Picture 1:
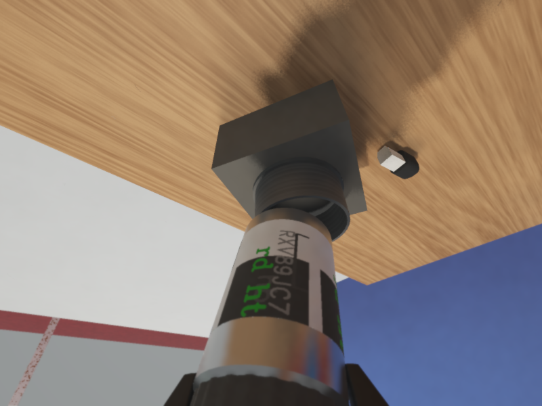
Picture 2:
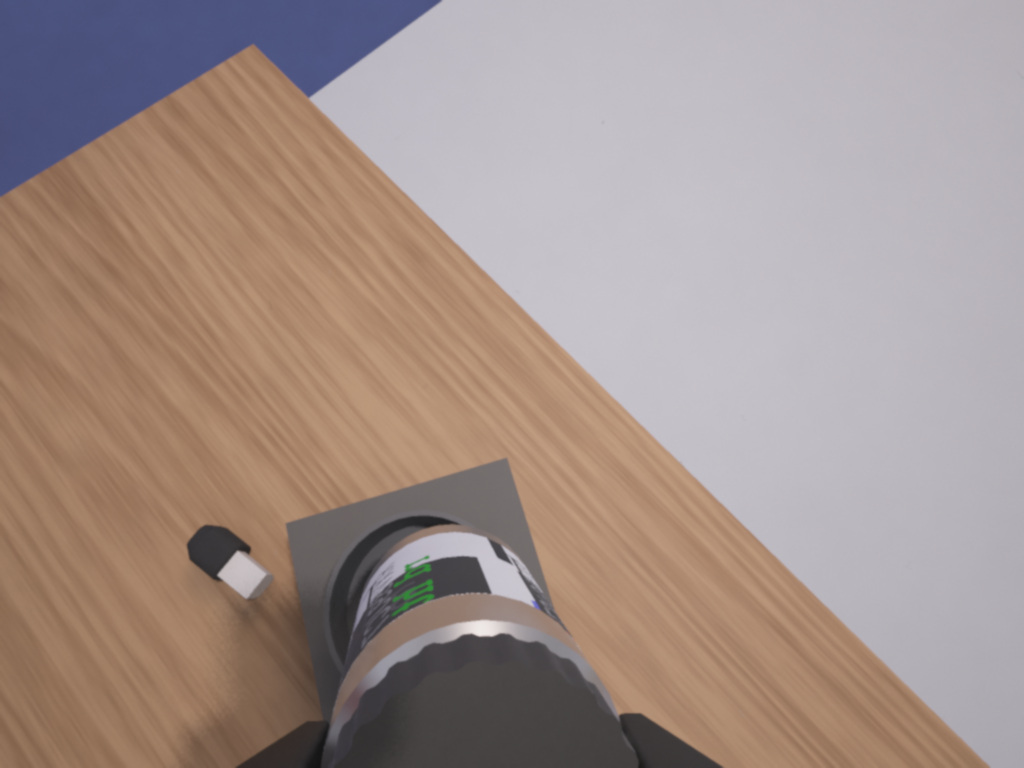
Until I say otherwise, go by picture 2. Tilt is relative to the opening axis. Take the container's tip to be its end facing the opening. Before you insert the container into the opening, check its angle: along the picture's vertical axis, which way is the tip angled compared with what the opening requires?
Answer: Up
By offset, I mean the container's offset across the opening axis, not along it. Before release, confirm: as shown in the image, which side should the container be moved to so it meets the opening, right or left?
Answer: Left
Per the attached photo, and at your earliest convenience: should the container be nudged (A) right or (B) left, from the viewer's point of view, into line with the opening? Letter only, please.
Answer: B
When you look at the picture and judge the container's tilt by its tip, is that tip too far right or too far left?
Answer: The tip is too far left.
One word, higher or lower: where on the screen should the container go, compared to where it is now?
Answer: higher
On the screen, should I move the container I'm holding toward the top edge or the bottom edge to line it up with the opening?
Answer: top
